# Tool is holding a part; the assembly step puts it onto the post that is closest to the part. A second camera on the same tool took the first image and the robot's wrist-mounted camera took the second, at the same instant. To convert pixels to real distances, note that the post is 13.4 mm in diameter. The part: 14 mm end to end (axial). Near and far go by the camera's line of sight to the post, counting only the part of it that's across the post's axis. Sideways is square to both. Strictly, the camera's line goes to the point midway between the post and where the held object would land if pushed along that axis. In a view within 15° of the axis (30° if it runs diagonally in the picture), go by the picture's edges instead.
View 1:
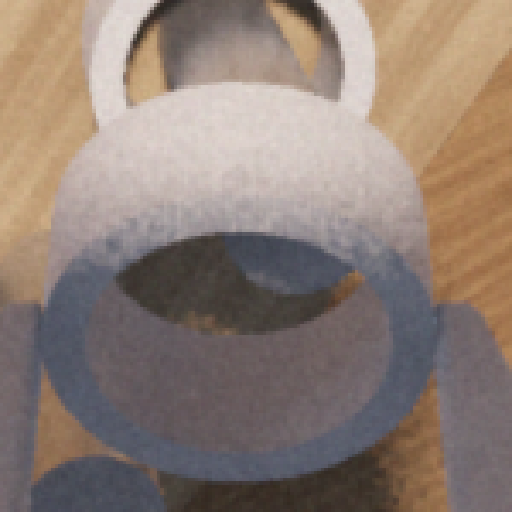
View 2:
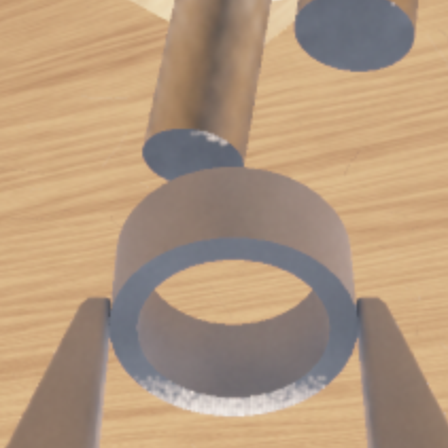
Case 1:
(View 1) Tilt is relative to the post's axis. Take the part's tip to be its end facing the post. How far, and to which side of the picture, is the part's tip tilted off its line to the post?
14° to the right

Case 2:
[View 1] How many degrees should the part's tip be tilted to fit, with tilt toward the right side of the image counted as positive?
-14°

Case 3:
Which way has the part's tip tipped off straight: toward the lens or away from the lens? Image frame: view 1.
Toward the lens, by 15°.

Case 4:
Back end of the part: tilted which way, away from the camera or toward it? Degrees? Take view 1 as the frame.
Away from the camera, 15°

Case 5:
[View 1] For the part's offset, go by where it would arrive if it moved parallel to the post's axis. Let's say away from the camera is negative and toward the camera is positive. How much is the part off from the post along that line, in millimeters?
+6.7 mm

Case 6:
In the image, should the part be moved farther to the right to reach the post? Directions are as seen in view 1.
Yes

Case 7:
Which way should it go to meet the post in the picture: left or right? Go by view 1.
Right
